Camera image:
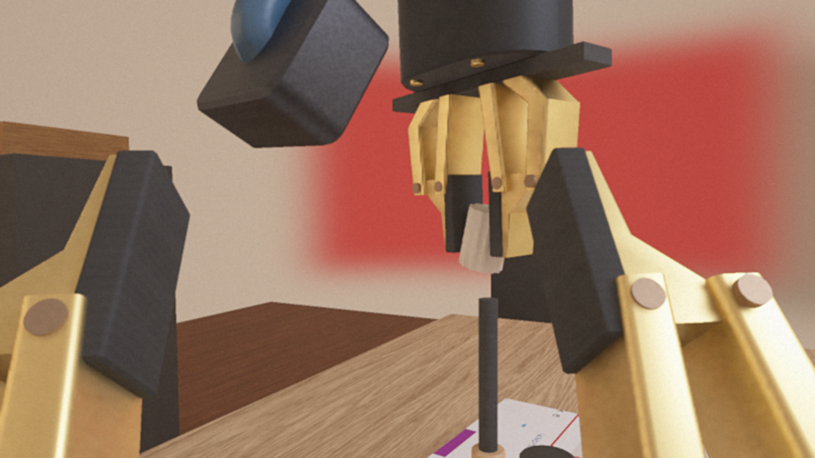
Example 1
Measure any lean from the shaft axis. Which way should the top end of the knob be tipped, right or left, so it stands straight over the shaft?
It should be tipped left.
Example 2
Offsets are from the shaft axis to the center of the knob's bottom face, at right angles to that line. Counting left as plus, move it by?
-3.2 mm
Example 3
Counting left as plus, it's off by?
3.2 mm
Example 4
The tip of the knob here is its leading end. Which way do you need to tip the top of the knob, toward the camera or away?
away
